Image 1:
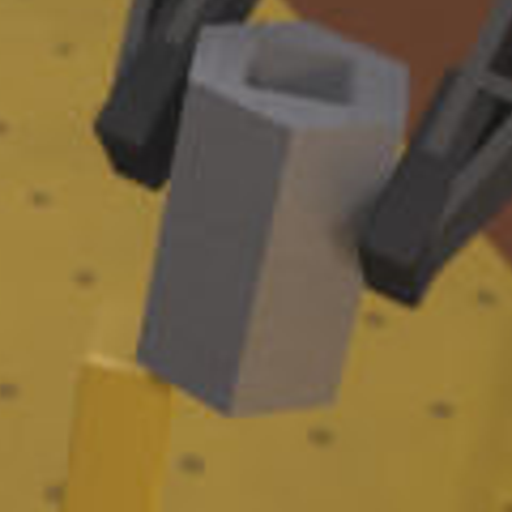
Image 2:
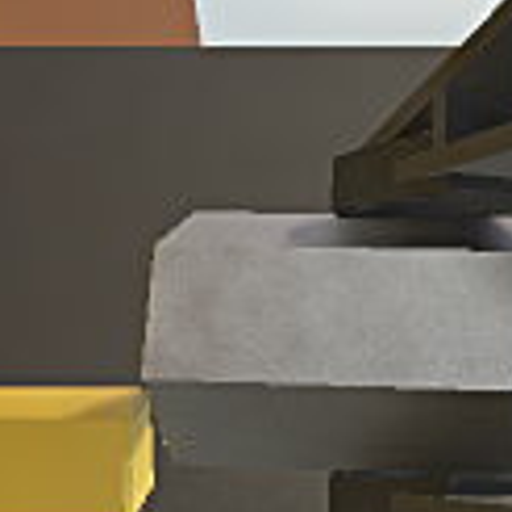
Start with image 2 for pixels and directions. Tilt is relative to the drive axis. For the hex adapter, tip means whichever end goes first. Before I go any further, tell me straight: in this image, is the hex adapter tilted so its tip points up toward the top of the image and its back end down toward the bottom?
Yes
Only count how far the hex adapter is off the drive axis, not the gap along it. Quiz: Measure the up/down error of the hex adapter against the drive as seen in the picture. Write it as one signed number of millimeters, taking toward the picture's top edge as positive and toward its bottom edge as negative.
+13.8 mm
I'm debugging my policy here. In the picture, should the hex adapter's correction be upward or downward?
Downward
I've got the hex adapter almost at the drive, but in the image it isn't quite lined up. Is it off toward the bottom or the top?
top
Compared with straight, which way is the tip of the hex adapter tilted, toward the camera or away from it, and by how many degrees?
Away from the camera, 7°
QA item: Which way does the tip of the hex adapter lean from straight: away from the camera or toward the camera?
The tip leans 7° away from the camera.
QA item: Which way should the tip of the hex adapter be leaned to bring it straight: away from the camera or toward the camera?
The tip should be leaned 7° toward the camera.
